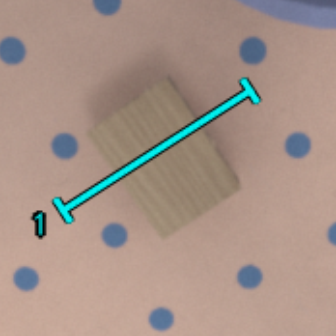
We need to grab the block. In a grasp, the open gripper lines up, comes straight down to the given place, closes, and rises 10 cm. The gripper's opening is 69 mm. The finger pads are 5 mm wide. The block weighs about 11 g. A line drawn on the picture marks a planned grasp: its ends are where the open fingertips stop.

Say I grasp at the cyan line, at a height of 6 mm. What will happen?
It's held firmly, and lifts cleanly.
